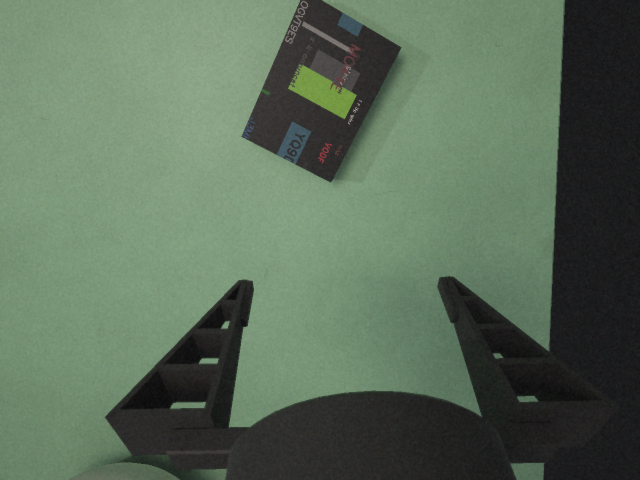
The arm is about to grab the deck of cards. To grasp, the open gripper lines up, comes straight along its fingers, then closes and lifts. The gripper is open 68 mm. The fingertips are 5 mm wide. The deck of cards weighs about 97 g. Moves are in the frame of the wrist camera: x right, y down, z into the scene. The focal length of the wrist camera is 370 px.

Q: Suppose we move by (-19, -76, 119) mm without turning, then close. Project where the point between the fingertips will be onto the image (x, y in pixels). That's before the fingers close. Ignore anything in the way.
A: (306, 152)

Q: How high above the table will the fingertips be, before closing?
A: 13 mm

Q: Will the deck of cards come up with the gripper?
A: No.

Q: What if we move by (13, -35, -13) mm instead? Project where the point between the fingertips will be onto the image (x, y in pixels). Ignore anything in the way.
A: (388, 183)

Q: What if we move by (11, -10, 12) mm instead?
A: (371, 253)
